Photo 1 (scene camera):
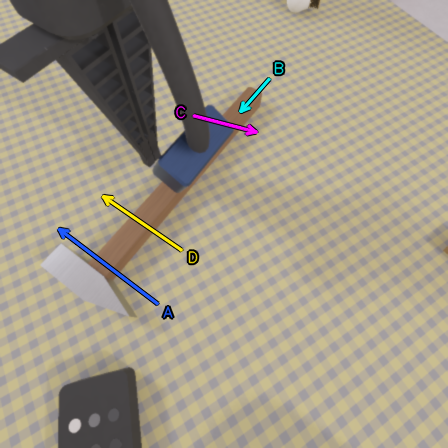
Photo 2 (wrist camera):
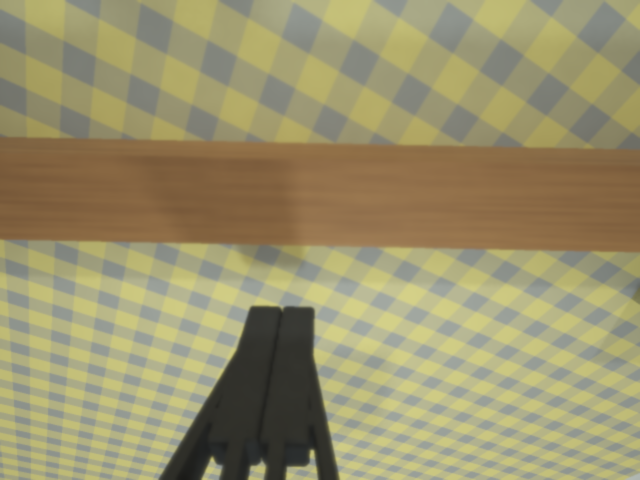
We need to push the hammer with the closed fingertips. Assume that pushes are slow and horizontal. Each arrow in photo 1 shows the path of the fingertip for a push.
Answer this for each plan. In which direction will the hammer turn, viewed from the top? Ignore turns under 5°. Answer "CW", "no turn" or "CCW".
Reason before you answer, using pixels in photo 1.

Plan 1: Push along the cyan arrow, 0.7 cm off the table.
Center of mass: (107, 259)
Path: (269, 79) to (240, 111)
Looking along the push, its line passes 0.1 cm left of the center of mass.
That leaves almost no lever to turn it.
Answer: no turn
